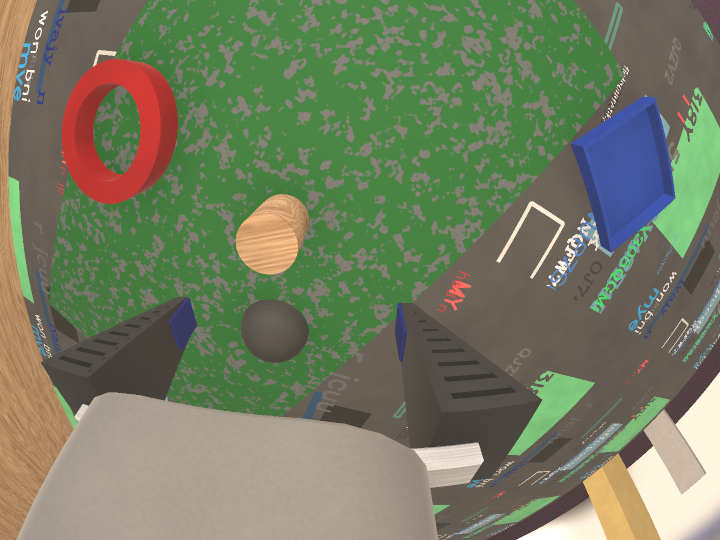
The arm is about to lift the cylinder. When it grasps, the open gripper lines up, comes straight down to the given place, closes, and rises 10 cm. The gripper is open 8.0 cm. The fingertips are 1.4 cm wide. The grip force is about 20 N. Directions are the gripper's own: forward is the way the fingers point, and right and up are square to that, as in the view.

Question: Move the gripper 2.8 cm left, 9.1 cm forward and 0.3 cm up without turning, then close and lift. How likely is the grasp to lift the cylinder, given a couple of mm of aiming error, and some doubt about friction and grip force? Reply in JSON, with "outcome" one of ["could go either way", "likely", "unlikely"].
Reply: {"outcome": "likely"}

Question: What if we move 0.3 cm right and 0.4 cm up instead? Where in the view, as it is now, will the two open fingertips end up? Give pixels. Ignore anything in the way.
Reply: (197, 304) and (404, 309)

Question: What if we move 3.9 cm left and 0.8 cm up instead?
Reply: (118, 290) and (290, 297)

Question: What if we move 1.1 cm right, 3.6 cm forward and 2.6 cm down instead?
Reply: (252, 315) and (405, 319)

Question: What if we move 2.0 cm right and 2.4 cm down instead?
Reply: (248, 359) and (437, 363)

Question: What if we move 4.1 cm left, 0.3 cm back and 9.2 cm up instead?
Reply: (73, 93) and (270, 42)

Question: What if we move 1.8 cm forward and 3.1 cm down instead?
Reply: (223, 342) and (386, 348)

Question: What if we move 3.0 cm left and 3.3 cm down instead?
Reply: (159, 363) and (318, 378)

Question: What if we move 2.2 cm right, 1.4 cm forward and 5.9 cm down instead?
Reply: (272, 390) and (424, 392)
